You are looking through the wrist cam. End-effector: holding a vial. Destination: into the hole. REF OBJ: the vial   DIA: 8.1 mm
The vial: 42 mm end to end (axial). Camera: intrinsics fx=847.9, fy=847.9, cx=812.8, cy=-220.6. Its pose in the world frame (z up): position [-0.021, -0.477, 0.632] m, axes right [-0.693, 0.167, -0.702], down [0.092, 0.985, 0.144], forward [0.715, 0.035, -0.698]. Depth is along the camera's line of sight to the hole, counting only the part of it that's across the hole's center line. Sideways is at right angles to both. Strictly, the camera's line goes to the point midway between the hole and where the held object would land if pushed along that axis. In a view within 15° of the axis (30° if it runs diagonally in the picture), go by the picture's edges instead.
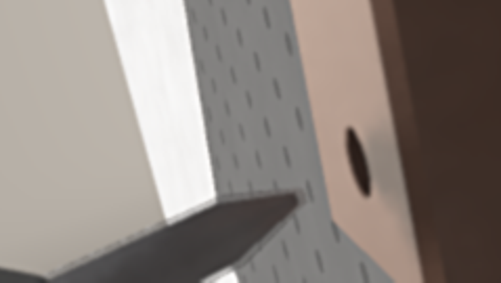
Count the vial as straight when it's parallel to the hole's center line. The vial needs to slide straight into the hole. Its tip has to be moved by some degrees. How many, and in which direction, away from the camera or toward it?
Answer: 5.3 degrees, toward the camera.
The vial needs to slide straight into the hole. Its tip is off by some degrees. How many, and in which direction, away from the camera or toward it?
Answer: 5.3 degrees, away from the camera.
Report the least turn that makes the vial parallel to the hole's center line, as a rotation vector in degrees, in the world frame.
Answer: [1, 6, 0]
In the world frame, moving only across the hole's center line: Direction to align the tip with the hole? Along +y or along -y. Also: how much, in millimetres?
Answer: -y, 0.7 mm
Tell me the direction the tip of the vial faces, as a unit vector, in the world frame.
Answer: [0.10, -0.02, -0.99]
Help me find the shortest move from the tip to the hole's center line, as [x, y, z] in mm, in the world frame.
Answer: [1.1, -0.7, 0.0]
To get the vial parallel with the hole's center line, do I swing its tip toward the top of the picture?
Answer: no
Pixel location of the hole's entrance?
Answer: (357, 162)
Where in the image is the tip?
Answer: (303, 195)
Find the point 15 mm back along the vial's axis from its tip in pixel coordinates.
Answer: (145, 272)
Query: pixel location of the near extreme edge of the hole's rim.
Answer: (366, 158)
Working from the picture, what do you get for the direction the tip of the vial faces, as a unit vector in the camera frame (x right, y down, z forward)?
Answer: [0.62, -0.15, 0.77]
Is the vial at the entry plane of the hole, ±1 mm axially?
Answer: no
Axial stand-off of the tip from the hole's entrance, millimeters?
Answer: 6.4 mm
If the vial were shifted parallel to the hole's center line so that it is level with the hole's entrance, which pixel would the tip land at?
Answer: (361, 170)
